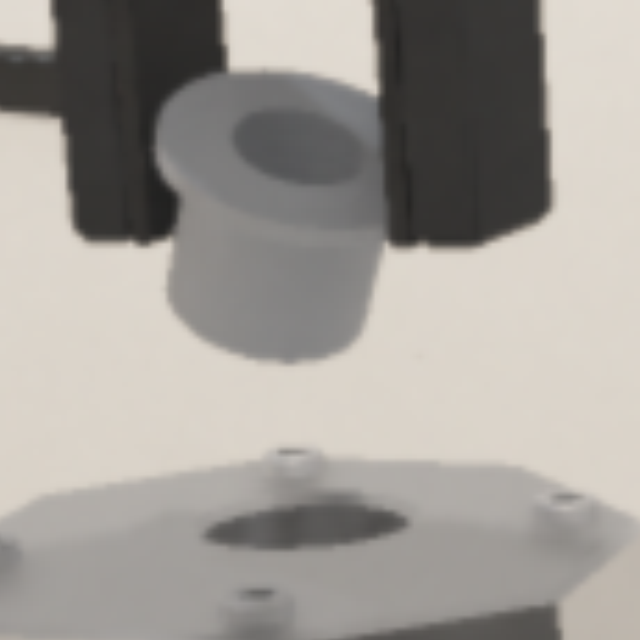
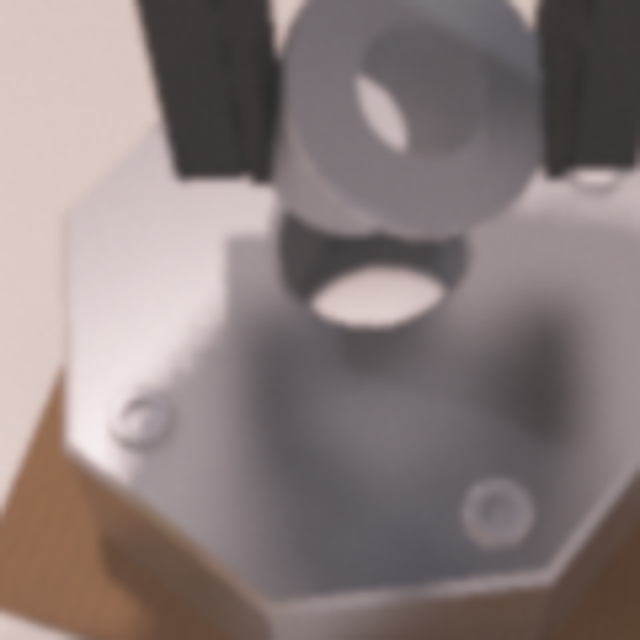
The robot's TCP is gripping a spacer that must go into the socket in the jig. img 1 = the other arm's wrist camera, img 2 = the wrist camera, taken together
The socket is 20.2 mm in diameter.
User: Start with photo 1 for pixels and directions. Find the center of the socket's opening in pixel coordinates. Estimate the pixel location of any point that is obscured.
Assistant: (305,519)
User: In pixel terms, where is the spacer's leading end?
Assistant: (266,301)
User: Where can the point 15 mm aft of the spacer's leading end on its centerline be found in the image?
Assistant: (293,172)
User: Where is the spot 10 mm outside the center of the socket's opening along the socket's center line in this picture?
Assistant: (298,418)
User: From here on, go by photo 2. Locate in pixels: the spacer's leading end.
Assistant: (346,136)
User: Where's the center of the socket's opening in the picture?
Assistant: (371,233)
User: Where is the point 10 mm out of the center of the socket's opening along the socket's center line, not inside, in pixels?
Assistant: (368,186)
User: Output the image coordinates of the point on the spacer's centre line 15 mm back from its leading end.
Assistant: (410,97)
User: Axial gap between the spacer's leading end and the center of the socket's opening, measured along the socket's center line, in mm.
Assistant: 21.6 mm
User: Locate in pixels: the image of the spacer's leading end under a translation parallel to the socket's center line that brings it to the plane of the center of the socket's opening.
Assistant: (353,242)
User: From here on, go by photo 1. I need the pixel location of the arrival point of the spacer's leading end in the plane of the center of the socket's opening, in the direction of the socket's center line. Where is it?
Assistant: (283,521)
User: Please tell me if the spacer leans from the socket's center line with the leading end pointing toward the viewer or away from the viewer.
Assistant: Away
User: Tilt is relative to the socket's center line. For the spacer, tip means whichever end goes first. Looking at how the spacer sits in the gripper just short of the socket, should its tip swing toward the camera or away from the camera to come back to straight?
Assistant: Its tip should swing 27° toward the camera.
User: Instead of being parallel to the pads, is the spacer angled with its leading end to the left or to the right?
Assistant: Left
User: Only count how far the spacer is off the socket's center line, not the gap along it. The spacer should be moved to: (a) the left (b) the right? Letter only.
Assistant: b
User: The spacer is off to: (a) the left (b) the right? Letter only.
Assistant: a
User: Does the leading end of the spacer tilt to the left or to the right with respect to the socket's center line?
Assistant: Left
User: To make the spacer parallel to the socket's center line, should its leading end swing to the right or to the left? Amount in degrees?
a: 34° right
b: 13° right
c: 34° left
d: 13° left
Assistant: b
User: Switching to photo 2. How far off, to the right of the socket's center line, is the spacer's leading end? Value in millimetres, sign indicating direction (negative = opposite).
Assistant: -1.9
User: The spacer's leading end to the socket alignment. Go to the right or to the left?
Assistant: Right
